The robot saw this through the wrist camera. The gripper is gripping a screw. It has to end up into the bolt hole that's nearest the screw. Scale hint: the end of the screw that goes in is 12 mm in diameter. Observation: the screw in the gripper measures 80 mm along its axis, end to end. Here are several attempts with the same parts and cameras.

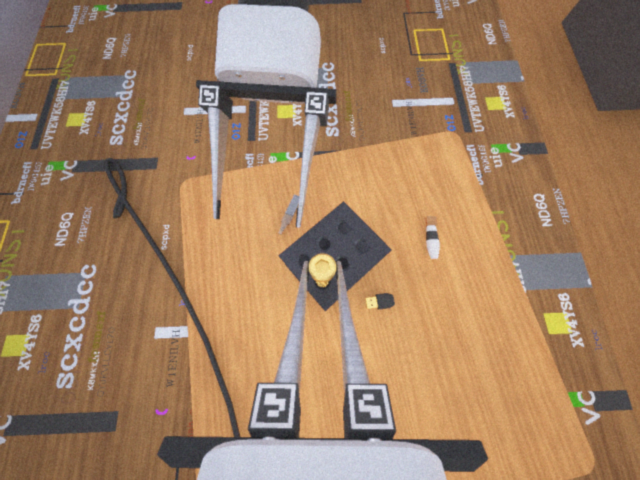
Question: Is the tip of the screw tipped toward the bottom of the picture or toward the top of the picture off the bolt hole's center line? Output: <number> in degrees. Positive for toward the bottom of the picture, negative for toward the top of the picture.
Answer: 0
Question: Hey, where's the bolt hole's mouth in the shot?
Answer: (322, 281)

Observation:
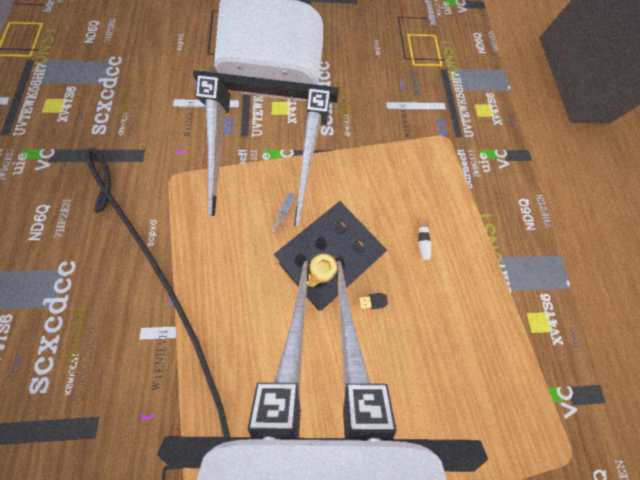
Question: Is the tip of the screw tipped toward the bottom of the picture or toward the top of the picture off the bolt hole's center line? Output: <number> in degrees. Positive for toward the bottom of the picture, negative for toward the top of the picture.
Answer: 0
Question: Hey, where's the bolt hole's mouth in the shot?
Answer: (318, 280)

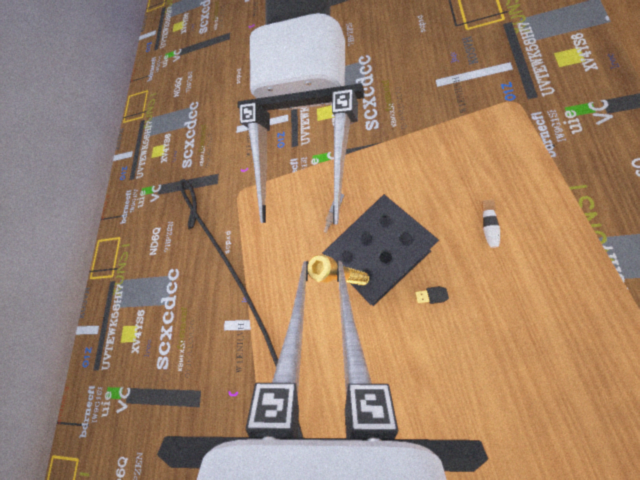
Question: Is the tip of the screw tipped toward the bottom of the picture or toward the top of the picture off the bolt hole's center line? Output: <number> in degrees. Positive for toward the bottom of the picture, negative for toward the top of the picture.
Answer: 0
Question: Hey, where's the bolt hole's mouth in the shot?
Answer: (365, 275)
